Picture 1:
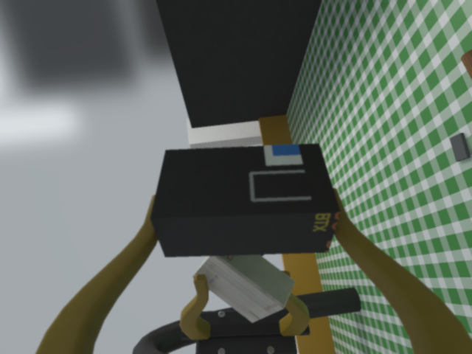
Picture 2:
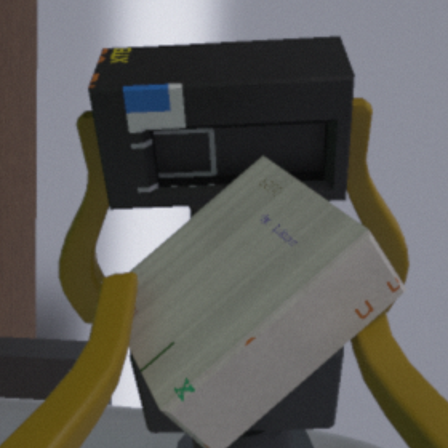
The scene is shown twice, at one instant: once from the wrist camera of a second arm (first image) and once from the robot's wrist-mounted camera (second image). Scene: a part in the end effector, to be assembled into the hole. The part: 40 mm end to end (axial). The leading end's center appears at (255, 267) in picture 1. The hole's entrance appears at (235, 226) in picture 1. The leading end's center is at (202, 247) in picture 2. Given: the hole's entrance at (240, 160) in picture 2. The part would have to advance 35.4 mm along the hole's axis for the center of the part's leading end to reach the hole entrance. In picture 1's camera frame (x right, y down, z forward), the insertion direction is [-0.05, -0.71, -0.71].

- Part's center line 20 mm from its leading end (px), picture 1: (240, 279)
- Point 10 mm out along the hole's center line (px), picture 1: (236, 239)
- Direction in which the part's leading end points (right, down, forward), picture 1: [0.35, -0.54, -0.77]
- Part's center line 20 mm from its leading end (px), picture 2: (241, 292)
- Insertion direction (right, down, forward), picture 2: [0.01, -0.60, 0.80]
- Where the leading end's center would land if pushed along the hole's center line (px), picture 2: (206, 161)
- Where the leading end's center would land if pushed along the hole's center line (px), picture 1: (255, 225)

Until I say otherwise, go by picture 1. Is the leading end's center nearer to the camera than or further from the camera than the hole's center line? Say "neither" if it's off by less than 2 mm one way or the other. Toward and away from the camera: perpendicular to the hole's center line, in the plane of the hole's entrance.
neither

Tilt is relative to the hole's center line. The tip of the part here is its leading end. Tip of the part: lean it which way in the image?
Left

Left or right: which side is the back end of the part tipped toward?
Left

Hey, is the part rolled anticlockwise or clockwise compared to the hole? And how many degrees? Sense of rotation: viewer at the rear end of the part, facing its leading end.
29.7 degrees anticlockwise

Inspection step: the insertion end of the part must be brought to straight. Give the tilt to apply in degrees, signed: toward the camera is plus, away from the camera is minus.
-9.9°

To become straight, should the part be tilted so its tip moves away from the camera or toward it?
It should be tilted so its tip moves away from the camera.

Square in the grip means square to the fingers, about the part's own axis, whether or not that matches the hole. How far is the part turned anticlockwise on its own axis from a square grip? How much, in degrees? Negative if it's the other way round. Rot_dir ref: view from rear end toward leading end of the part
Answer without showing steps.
33.0

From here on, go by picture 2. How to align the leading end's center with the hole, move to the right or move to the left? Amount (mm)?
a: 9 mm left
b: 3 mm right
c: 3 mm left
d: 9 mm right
d

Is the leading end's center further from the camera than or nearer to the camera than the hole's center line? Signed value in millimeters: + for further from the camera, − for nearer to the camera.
0

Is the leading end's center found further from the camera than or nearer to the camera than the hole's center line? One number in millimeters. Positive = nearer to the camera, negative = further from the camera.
0

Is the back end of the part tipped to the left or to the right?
right

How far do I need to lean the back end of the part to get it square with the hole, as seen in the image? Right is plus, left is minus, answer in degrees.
-22.8°
